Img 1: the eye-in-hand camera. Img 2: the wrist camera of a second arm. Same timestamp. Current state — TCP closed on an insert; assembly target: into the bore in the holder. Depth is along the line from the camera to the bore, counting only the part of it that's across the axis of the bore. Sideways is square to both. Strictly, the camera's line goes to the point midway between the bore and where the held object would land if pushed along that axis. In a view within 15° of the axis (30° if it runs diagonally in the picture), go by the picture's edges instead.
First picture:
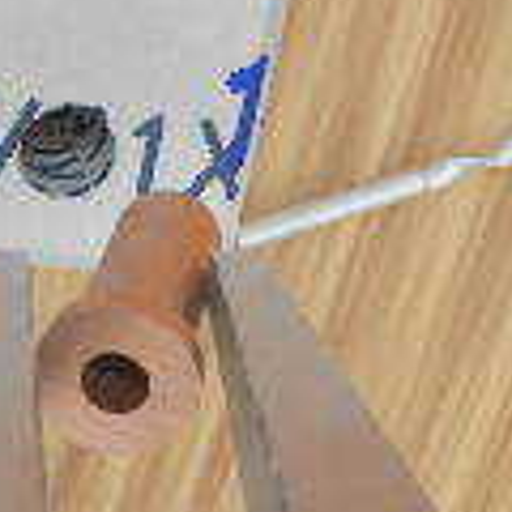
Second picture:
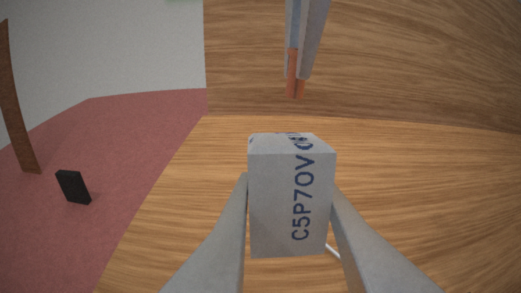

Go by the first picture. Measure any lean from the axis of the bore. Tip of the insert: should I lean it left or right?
Left.
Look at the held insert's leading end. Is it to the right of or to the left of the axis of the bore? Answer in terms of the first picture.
Right
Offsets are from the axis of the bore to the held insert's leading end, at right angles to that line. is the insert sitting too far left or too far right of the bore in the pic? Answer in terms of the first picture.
too far right
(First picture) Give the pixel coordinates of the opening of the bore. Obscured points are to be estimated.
(68, 155)
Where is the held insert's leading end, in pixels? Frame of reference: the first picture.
(168, 239)
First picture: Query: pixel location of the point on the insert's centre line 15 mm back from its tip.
(126, 353)
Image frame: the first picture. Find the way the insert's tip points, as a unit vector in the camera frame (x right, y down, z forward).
[0.30, -0.35, 0.89]
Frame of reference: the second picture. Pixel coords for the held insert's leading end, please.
(294, 95)
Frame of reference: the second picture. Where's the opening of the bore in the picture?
(298, 138)
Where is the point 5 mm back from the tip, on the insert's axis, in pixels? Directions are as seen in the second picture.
(295, 83)
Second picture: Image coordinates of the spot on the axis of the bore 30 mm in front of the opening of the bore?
(299, 59)
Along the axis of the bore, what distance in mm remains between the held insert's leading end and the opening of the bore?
16.2 mm
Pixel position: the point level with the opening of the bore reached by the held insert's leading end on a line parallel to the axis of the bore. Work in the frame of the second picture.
(293, 136)
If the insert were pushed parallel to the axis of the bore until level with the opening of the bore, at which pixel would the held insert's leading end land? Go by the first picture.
(123, 142)
